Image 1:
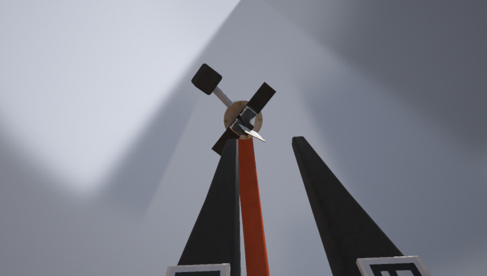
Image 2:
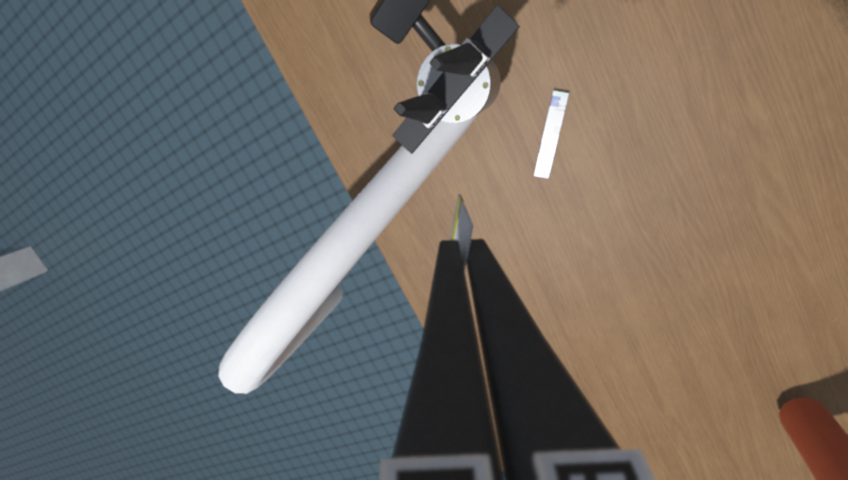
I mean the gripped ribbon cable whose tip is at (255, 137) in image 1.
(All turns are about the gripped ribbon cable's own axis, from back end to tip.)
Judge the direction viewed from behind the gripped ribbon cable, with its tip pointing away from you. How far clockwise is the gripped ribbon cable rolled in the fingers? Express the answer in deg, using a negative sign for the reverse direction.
11

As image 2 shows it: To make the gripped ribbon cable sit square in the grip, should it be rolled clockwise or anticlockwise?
Anticlockwise

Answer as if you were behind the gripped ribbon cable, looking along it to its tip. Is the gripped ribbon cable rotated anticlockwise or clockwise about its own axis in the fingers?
Clockwise
